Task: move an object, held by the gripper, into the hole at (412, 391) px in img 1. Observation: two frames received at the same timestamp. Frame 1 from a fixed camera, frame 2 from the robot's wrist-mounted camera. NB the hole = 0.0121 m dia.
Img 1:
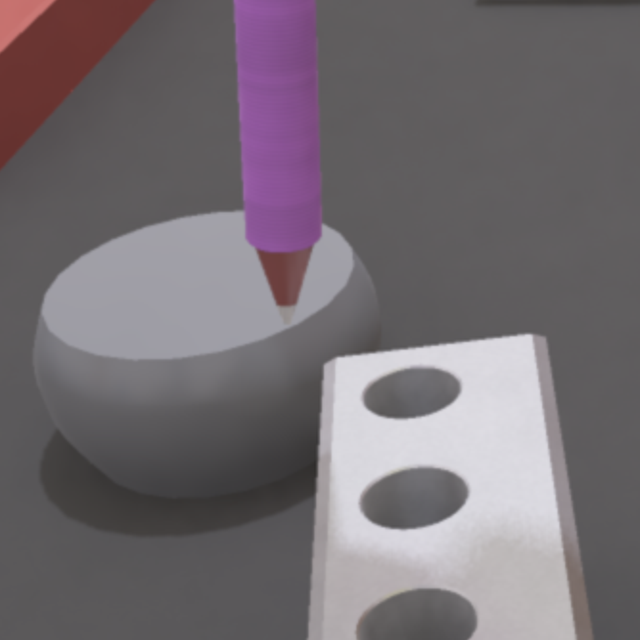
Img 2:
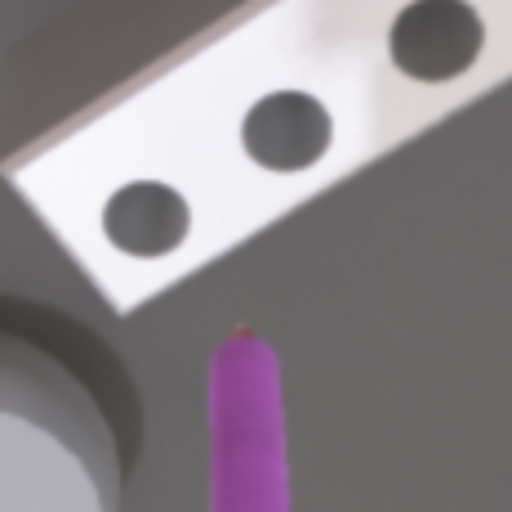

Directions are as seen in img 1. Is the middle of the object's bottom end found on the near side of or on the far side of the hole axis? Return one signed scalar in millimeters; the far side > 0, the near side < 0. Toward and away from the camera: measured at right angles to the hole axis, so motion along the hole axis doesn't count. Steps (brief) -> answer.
Img 1: leading end at (287, 323), hole at (412, 391)
Img 2: leading end at (241, 325), hole at (146, 220)
Let g be the gap along the axis, d the offset away from img 1's camera, and s the offset to the right in img 1
s ≈ -13.4 mm
In img 1 it looks 10.1 mm out along the axis: 0.85 g + 0.52 d + 0.02 s = 10.1
In img 2 it looks 12.0 mm across the axis (right is positive): -0.79 d - 0.62 s = 12.0
Solving: g = 15.1 mm, d = -4.7 mm
Final answer: -4.7
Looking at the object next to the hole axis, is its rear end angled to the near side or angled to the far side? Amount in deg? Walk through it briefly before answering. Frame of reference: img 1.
If it were straight, the object would be seen about 61° from end-on
It's seen about 59° from end-on
Its rear end leans 61 - 59 = 2° to the near side, so its leading end points to the far side
Final answer: Near side, 2 degrees
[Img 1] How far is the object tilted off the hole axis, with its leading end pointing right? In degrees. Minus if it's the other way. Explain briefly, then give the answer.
Leading end at (287, 323)
30 mm back along its center line: (278, 90)
If it were straight, that would be at (248, 89)
The difference has a component of 29.4 px right
At about 9.25 px/mm, that's 29.4 / 9.25 = 3.2 mm
Its rear end leans asin(3.2 / 30) = 6° that way, so its leading end points left
Final answer: -6
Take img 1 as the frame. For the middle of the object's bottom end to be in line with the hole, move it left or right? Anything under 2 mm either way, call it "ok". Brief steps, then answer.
Leading end at (287, 323), hole at (412, 391)
Gap along the axis ≈ 15.0 mm
Pushed straight in, it lands at (305, 430)
Its miss has a component of 111.7 px left
Scale that way ≈ 8.31 px/mm
Offset = 111.7 / 8.31 = 13.4 mm
Final answer: Right
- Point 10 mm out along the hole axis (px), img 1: (402, 321)
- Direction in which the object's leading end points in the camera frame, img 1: [-0.06, 0.91, 0.42]
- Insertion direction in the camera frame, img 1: [0.05, 0.91, 0.41]
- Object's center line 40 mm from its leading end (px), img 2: (249, 485)
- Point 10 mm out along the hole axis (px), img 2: (147, 258)
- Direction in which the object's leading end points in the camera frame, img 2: [0.02, -0.49, 0.87]
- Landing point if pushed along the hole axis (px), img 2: (235, 266)
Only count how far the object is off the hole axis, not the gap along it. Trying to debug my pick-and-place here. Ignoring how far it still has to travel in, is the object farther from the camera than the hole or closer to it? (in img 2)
Farther
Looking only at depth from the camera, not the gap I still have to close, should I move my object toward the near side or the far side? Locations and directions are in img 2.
Toward the near side.
